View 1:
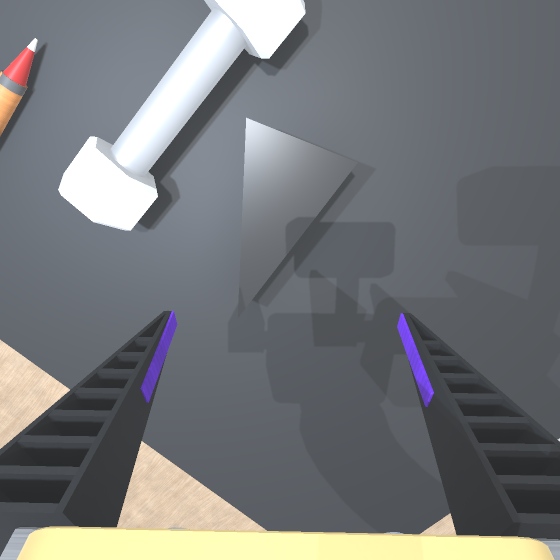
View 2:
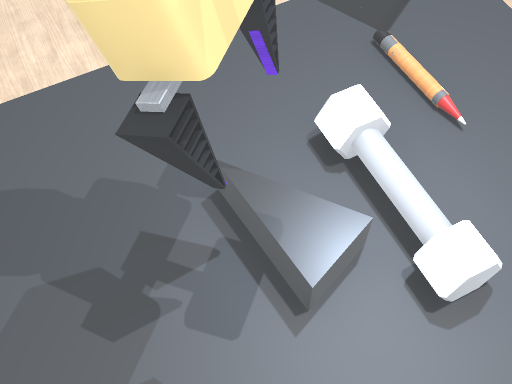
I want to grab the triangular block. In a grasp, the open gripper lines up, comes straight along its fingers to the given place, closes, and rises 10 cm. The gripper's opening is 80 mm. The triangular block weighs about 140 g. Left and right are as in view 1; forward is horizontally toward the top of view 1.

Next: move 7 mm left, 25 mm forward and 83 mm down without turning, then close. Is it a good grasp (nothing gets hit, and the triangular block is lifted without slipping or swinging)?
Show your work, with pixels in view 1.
Open fingertips: [205, 220] and [346, 220]
Their height above the table: 52 mm
Way in: clear.
Between the pads: nothing. They close 10 mm short of it.
Answer: No
